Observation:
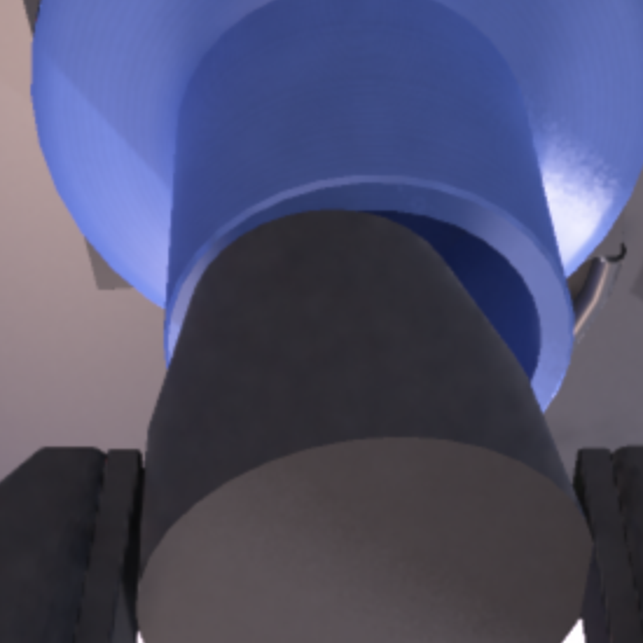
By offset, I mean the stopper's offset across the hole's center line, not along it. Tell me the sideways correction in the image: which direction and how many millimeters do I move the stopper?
Right, 4 mm

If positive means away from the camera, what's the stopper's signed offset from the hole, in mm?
-6 mm

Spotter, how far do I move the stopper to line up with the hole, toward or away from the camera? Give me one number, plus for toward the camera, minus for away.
-6 mm

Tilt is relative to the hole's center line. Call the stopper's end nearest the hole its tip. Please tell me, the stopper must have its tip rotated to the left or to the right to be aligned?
To the right.
